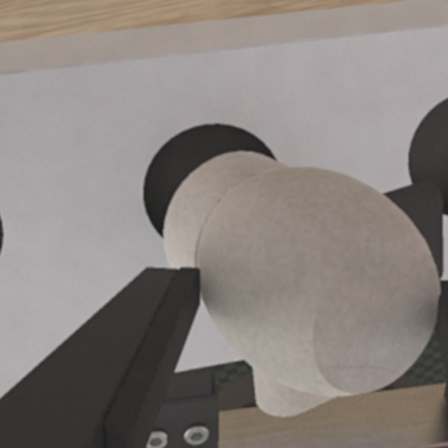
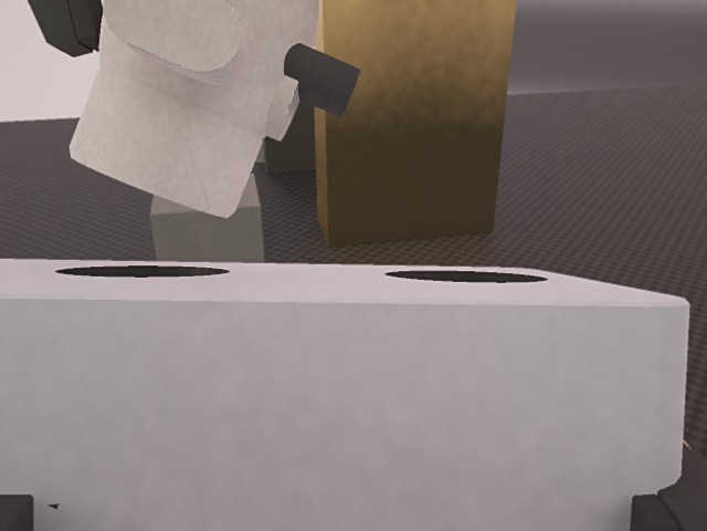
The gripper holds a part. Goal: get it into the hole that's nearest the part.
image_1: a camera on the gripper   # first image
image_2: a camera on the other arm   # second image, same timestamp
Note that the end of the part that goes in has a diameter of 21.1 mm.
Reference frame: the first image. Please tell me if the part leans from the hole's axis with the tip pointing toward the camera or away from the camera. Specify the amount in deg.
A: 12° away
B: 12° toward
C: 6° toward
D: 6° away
C

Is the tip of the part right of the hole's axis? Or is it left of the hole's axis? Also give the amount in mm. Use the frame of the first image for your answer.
right, 0.9 mm

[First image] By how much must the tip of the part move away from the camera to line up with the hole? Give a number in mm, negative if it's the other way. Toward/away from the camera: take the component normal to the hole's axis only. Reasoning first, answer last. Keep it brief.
The first image: tip at (231, 223), hole at (214, 191)
The second image: tip at (152, 187), hole at (145, 270)
Let g be the gap along the axis, d the offset away from the first image's camera, and s the offset to the right in the first image
s ≈ 0.9 mm
In the first image it looks 4.9 mm out along the axis: 0.32 g + 0.95 d - 0.01 s = 4.9
In the second image it looks 10.5 mm out along the axis: 1.0 g - 0.07 d = 10.5
Solving: g = 10.6 mm, d = 1.6 mm
Answer: -1.6
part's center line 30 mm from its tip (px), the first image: (361, 306)
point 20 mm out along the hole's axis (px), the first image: (229, 239)
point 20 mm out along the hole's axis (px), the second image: (146, 113)
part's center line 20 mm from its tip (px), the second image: (210, 37)
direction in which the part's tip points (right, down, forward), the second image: [-0.38, 0.92, 0.06]
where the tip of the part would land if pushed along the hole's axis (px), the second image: (152, 271)
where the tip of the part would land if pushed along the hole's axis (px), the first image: (223, 199)
